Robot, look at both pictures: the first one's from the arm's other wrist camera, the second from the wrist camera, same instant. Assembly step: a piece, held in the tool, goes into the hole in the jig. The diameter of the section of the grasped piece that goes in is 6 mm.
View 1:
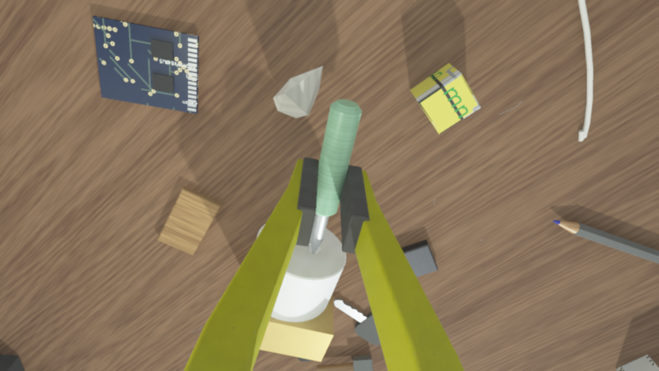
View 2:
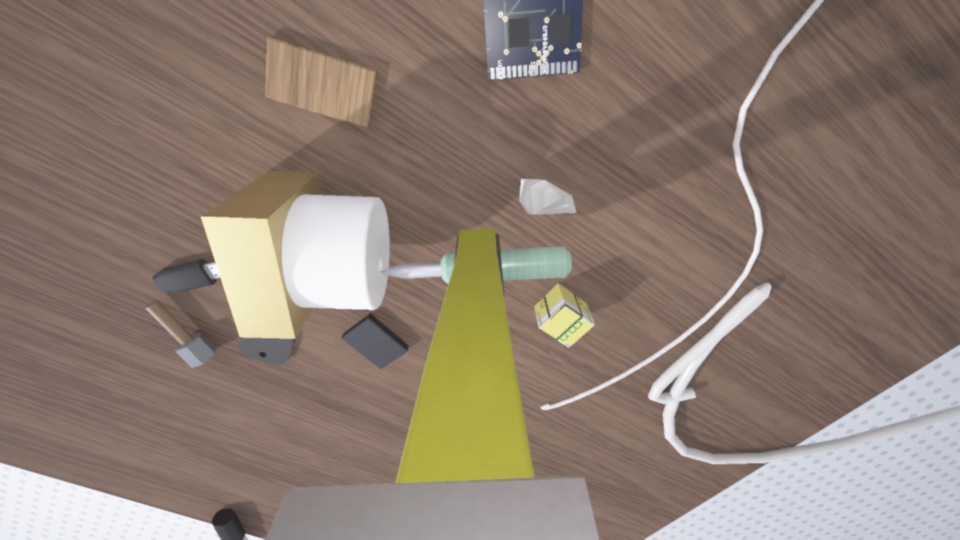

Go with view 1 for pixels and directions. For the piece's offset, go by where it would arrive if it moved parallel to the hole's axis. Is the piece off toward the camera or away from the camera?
toward the camera
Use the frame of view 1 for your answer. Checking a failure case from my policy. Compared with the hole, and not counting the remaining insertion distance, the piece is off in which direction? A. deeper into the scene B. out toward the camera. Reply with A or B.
B
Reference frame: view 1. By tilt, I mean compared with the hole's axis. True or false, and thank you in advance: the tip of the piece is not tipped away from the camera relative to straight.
False
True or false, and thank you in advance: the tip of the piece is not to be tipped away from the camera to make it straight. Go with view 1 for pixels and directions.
True
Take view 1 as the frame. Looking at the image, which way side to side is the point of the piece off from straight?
Right
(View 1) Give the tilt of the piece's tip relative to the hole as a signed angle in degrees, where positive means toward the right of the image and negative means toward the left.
+6.2°
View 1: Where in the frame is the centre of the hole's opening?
(313, 248)
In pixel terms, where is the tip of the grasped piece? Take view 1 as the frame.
(313, 253)
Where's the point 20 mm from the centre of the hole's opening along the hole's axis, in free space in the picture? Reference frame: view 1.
(326, 215)
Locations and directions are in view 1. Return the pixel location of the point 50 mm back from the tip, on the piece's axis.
(334, 159)
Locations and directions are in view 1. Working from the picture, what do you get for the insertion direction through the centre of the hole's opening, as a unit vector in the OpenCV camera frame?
[-0.30, 0.83, 0.47]
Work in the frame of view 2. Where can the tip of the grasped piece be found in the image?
(380, 272)
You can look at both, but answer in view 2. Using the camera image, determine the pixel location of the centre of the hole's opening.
(379, 266)
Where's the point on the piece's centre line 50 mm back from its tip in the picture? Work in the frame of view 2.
(508, 265)
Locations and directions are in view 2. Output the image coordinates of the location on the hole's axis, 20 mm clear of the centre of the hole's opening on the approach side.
(429, 267)
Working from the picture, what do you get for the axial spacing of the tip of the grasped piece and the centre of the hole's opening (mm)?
1.4 mm
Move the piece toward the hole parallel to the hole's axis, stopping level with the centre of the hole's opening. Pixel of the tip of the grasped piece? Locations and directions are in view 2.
(376, 272)
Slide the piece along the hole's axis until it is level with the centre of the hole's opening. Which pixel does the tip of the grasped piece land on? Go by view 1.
(312, 255)
